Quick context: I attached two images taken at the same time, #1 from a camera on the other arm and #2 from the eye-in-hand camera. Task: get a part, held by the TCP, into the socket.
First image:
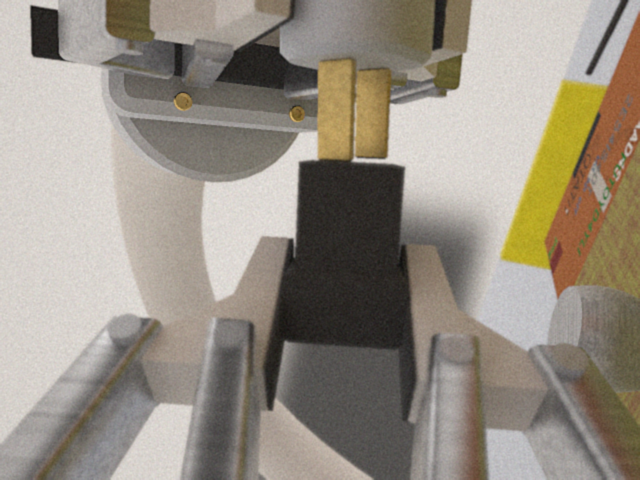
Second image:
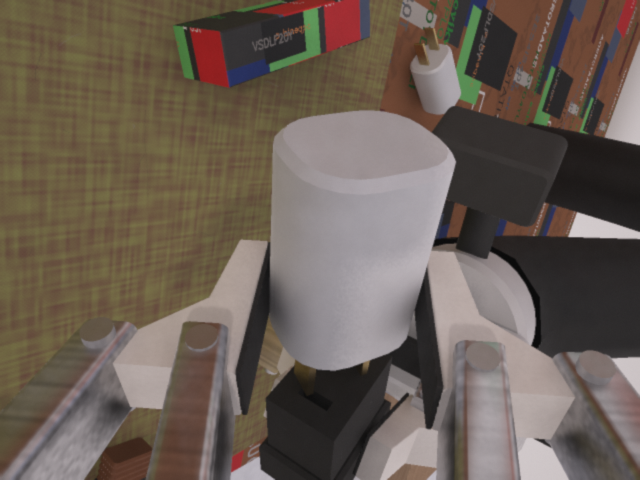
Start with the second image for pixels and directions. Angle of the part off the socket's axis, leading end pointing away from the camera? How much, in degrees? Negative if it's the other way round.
-1

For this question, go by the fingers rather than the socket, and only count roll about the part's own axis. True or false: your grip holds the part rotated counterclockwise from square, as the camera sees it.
True

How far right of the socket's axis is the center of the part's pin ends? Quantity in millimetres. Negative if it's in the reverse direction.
-0.3

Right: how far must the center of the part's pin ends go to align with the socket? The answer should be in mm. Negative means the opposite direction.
0.3

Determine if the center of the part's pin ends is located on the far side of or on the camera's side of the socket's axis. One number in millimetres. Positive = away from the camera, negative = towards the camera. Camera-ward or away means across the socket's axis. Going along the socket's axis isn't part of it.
0.2

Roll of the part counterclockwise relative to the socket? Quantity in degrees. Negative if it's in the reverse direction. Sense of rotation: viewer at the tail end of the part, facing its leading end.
-30

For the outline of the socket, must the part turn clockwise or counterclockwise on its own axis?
Counterclockwise

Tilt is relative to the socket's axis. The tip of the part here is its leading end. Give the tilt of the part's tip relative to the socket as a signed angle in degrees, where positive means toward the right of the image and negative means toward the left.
-3°
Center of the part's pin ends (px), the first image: (354,159)
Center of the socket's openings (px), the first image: (351,162)
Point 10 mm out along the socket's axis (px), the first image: (355,104)
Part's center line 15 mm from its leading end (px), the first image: (356,71)
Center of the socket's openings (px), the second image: (331,376)
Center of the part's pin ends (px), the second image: (330,374)
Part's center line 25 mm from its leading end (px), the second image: (343,288)
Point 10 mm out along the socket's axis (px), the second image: (334,345)
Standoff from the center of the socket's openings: 0.5 mm
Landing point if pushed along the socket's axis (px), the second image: (330,375)
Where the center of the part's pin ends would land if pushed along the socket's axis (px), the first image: (354,162)

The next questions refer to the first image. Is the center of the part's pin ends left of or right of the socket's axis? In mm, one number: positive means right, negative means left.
0.4

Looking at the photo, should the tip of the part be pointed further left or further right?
It should be pointed further left.

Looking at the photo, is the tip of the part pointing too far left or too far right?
It's pointing too far right.
